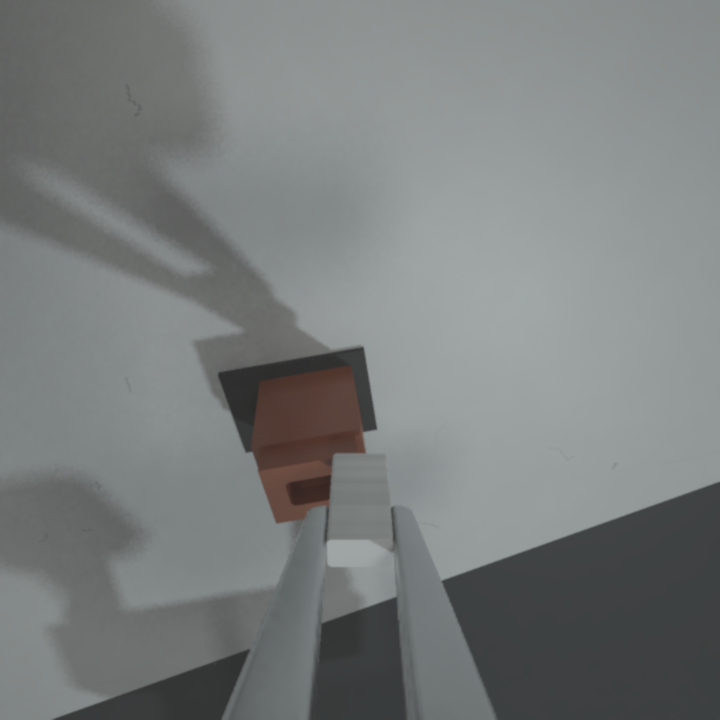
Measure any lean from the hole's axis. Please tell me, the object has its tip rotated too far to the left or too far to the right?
Too far to the right.
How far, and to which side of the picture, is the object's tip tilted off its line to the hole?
5.4° to the right
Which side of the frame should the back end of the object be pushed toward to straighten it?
Right
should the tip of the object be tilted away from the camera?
no
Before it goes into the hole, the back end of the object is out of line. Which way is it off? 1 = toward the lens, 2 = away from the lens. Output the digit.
1
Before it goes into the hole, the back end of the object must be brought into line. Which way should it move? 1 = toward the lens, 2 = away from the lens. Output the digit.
2
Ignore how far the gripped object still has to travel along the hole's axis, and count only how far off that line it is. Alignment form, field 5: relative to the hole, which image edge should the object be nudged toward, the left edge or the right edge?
Left edge
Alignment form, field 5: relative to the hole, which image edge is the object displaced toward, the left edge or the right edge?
Right edge
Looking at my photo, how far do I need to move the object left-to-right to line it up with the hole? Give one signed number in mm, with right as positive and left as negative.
-13 mm
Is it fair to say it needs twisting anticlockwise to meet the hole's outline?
Yes
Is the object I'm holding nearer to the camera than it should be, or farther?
It's nearer than it should be.
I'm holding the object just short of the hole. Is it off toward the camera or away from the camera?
It's off toward the camera.
